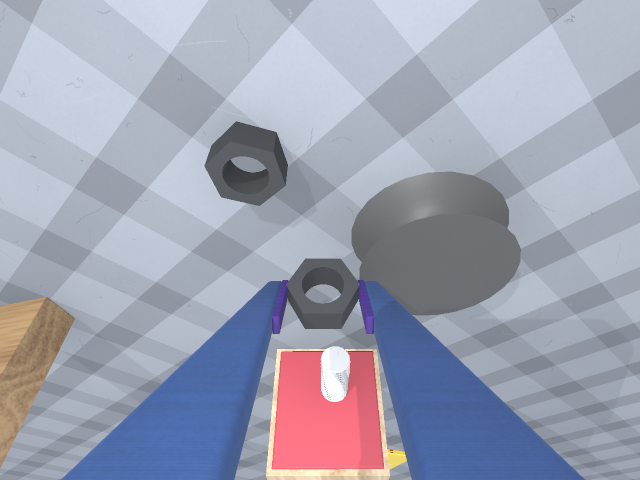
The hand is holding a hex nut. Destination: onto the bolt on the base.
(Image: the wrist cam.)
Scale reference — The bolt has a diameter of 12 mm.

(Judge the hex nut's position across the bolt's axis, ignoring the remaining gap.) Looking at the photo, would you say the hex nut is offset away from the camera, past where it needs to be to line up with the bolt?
No
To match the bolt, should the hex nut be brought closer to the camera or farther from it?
Farther
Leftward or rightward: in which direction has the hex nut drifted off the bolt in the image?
Leftward
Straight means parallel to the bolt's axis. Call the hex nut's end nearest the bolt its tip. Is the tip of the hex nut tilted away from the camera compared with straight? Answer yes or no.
yes
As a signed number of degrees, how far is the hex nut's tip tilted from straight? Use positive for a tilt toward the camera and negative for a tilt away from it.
-6°
